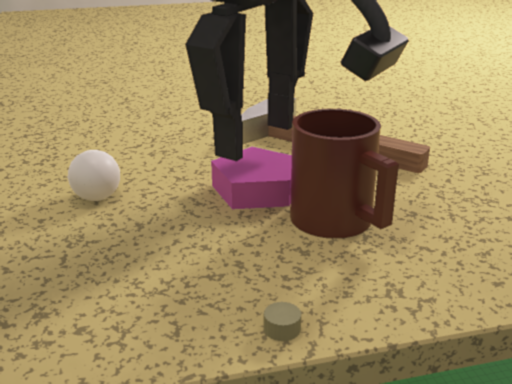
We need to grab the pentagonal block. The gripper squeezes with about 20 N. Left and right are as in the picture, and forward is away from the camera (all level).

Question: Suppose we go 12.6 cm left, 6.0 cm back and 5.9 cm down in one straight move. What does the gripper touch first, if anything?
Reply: The pentagonal block
